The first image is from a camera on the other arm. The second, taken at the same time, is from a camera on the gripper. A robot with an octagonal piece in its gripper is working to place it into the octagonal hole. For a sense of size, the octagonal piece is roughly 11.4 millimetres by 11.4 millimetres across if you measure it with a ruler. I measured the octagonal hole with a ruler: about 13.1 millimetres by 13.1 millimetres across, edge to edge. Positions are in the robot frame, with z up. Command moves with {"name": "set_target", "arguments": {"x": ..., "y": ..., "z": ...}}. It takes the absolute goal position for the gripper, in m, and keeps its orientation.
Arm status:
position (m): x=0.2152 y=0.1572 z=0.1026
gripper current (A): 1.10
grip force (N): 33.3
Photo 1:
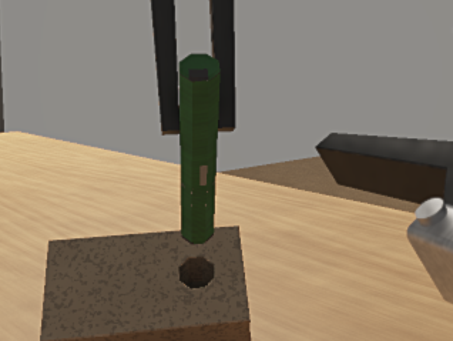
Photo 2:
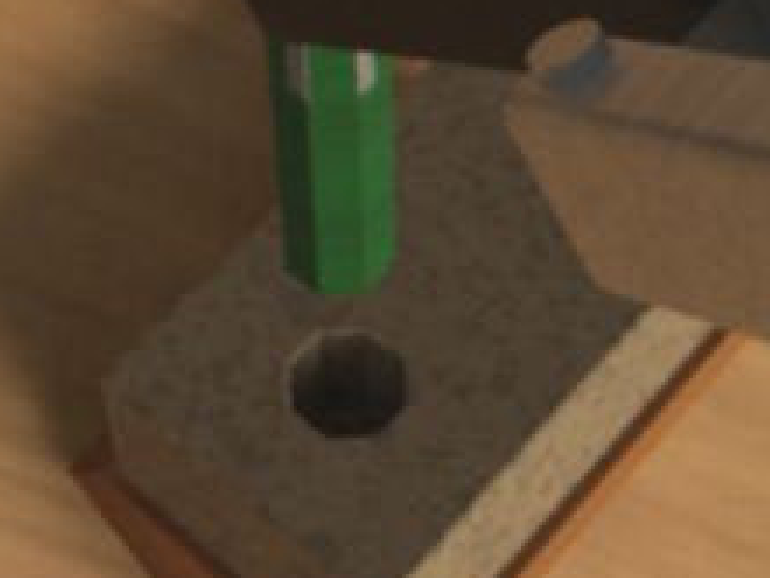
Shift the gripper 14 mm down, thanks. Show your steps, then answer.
Now at x=0.2152 y=0.1572 z=0.1026
Move by x=0.0000 y=0.0000 z=-0.0140
x: 0.2152 + 0.0000 = 0.2152
y: 0.1572 + 0.0000 = 0.1572
z: 0.1026 - 0.0140 = 0.0886
=> {"name": "set_target", "arguments": {"x": 0.2152, "y": 0.1572, "z": 0.0886}}
